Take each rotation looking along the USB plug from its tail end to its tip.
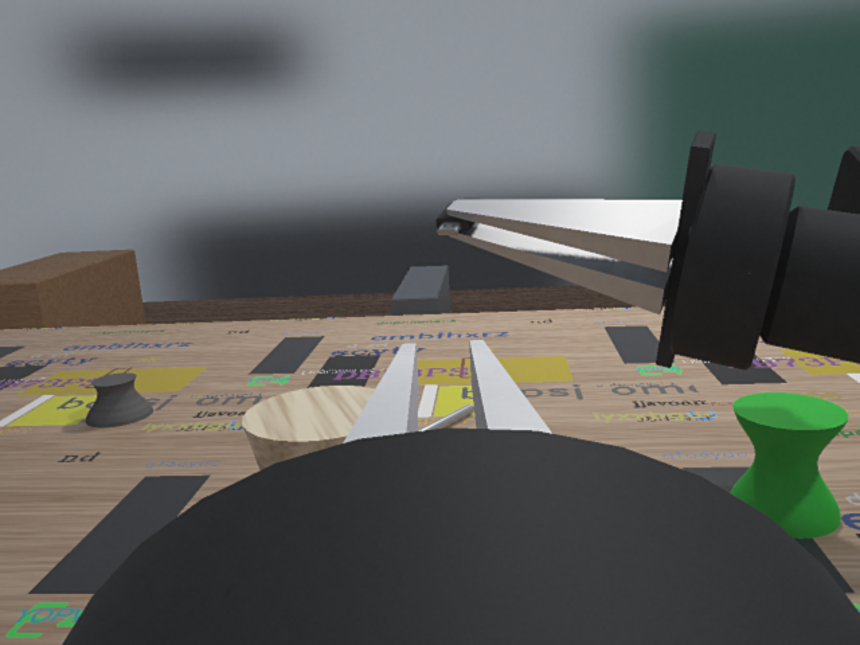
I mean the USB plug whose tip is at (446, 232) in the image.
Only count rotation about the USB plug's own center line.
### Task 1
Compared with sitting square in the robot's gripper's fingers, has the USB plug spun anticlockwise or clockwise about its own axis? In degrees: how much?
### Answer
clockwise, 8°
